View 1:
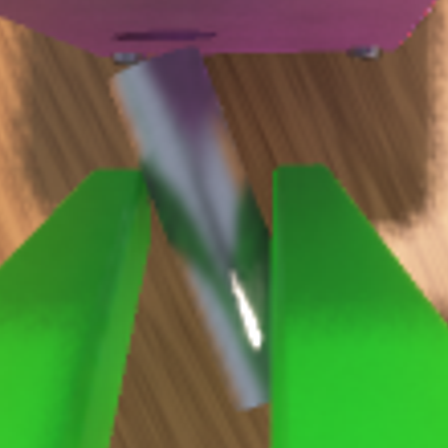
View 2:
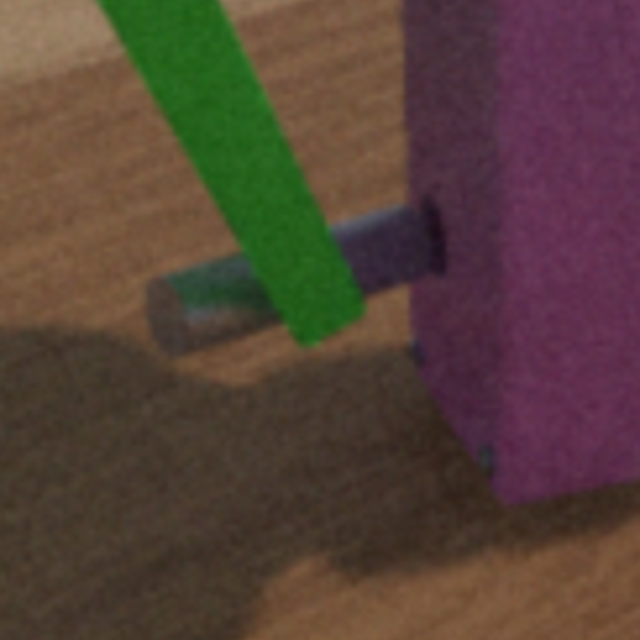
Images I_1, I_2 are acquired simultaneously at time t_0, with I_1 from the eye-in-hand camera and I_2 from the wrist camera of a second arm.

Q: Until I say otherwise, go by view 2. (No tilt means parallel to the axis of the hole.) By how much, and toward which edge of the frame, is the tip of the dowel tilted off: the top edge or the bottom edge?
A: 6° toward the top edge
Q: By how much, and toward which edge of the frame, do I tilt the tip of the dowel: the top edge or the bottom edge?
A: 6° toward the bottom edge
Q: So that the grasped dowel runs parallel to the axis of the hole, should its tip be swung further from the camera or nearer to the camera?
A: Nearer
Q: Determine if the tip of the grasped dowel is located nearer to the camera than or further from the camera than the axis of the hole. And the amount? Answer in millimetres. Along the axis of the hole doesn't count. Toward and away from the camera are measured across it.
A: Further, 1.8 mm
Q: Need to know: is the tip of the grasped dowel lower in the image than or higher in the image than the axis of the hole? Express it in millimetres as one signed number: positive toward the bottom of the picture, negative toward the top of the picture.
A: +0.2
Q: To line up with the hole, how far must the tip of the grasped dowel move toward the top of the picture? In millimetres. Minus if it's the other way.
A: +0.2
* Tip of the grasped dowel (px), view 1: (153, 66)
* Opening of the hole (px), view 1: (164, 36)
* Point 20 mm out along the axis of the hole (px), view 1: (168, 214)
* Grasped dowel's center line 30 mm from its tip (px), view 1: (248, 314)
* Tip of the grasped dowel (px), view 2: (408, 242)
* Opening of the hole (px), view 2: (433, 237)
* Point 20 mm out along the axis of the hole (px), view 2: (294, 260)
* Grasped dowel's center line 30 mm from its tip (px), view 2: (227, 298)
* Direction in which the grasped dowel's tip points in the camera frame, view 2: [0.75, -0.20, 0.63]
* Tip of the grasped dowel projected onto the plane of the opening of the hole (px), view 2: (430, 239)
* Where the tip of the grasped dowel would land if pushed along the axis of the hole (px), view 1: (152, 37)
